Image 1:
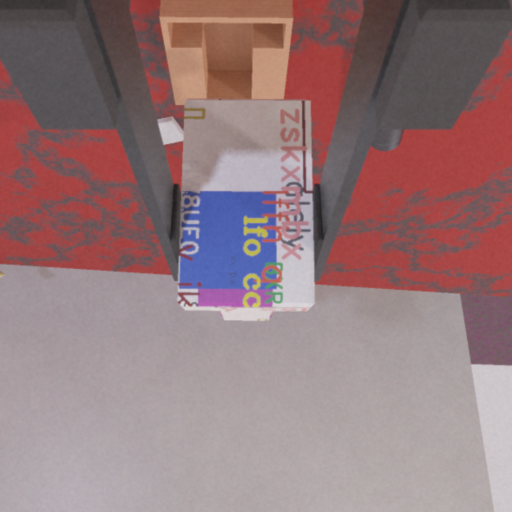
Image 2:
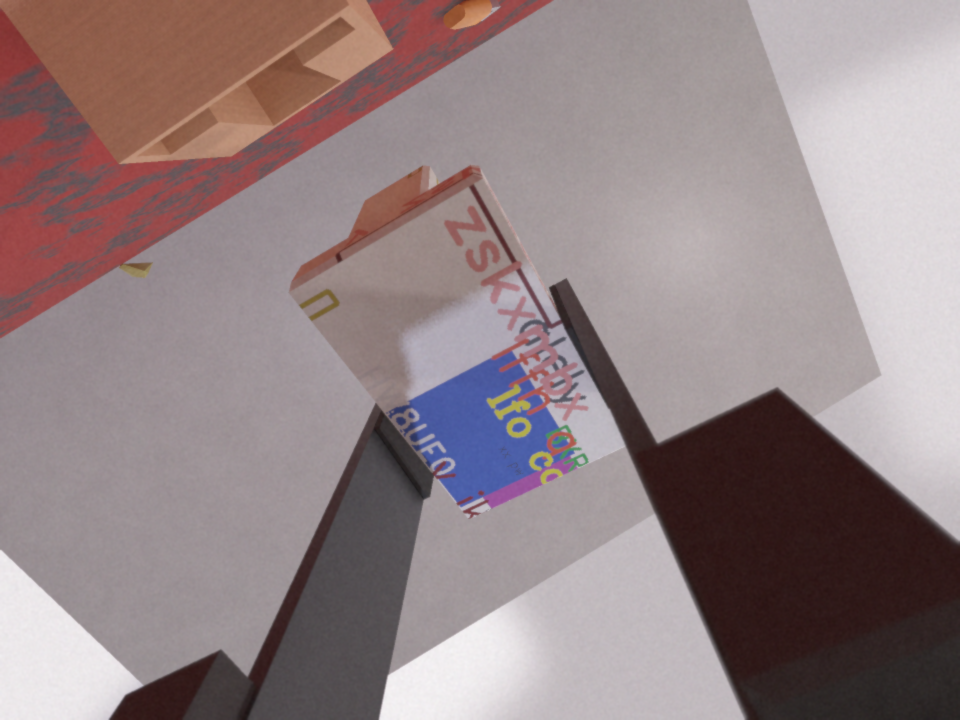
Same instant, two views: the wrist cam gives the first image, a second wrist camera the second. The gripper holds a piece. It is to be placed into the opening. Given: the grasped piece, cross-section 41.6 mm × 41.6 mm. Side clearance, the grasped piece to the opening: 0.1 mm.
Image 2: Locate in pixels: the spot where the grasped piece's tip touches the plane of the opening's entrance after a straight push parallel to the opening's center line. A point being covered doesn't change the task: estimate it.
(310, 76)
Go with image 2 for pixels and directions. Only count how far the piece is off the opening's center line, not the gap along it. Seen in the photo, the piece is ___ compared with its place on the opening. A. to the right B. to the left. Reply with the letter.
A
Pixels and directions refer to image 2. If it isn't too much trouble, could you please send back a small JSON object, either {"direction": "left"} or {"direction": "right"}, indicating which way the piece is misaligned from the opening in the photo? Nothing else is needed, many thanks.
{"direction": "right"}
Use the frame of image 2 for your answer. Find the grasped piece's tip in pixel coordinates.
(387, 203)
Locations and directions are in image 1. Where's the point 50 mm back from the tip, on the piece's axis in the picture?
(246, 258)
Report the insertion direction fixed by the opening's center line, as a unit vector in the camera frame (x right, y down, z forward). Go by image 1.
[0.00, -0.93, 0.36]
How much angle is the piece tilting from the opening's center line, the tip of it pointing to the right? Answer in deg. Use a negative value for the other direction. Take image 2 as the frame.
-2
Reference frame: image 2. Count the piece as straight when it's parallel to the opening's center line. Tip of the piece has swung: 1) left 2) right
1
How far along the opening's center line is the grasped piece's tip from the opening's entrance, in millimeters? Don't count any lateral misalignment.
27.7 mm
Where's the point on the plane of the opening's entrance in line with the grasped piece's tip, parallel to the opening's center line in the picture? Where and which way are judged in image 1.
(247, 67)
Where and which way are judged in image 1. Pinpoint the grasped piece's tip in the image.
(247, 127)
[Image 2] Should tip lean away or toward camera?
away
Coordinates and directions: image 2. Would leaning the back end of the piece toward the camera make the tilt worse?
No
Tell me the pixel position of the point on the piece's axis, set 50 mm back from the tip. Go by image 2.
(500, 377)
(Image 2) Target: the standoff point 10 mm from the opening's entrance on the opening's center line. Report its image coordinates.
(307, 144)
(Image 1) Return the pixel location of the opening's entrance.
(227, 66)
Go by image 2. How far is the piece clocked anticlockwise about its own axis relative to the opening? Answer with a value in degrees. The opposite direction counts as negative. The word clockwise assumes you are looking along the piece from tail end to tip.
1
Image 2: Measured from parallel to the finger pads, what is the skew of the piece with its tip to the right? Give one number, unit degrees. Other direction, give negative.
0
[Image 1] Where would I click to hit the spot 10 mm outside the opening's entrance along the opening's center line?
(227, 86)
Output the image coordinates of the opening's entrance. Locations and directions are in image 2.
(277, 97)
